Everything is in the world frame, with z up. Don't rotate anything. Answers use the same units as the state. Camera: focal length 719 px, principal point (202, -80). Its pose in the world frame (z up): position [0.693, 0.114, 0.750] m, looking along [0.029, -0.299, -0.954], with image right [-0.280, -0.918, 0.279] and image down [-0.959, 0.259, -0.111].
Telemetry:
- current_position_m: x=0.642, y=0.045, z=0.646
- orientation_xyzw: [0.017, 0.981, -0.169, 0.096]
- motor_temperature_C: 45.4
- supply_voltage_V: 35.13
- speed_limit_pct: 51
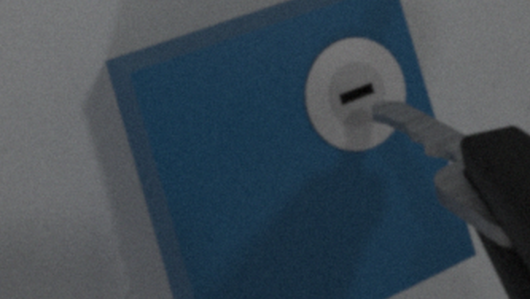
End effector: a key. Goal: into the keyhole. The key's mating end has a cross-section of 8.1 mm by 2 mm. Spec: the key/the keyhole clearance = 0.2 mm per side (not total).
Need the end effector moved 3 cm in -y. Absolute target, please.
x=0.642, y=0.015, z=0.646

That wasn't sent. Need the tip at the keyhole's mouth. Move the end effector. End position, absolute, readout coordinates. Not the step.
x=0.644, y=0.045, z=0.639

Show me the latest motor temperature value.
45.4 C
